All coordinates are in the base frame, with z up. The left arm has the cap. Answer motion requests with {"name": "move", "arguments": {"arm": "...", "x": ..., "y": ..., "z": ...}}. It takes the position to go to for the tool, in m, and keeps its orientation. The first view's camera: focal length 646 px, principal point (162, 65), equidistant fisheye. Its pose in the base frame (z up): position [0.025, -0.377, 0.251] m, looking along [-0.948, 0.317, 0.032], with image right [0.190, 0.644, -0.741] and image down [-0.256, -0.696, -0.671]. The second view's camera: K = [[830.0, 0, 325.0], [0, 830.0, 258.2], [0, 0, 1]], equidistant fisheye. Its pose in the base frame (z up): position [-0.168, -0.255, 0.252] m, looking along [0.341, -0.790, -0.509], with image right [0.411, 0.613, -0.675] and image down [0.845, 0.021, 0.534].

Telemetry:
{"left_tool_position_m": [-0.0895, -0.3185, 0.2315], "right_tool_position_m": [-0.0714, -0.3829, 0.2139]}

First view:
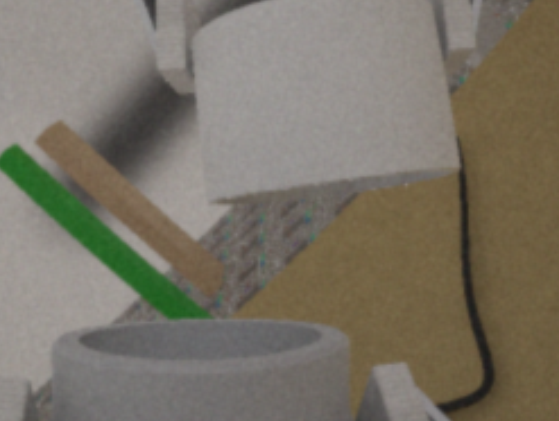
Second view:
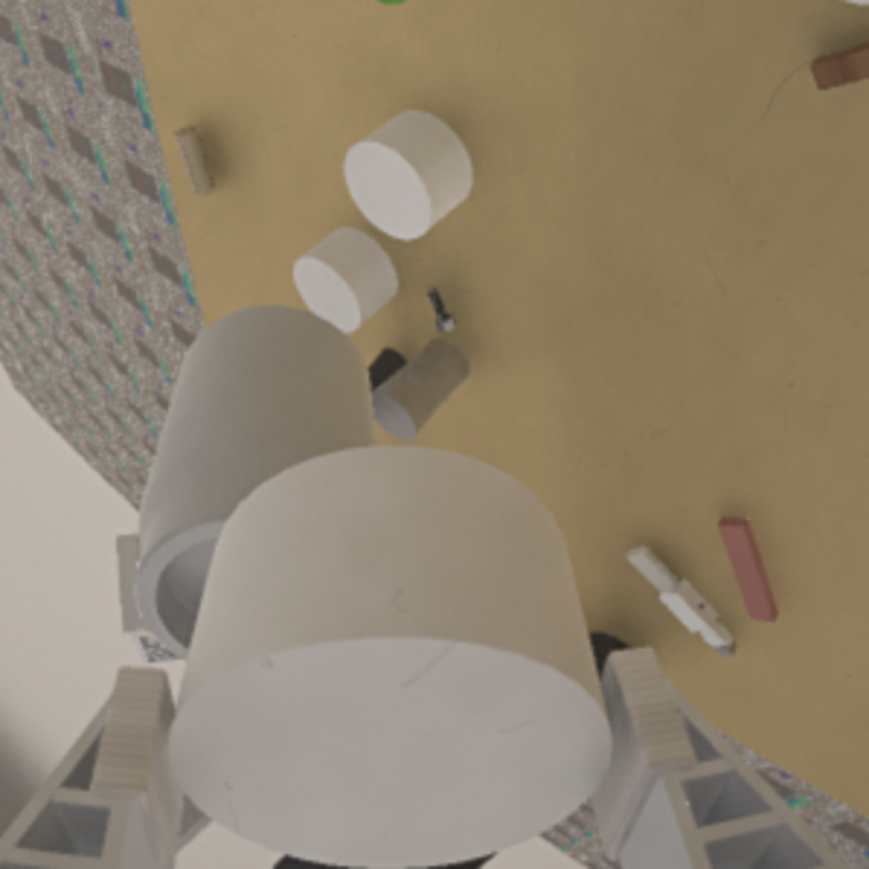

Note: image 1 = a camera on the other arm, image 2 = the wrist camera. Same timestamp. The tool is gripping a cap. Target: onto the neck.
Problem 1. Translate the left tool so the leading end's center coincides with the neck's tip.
{"name": "move", "arguments": {"arm": "left", "x": -0.0725, "y": -0.3568, "z": 0.2393}}

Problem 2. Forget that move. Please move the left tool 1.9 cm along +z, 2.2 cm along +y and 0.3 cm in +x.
{"name": "move", "arguments": {"arm": "left", "x": -0.0865, "y": -0.2965, "z": 0.2505}}
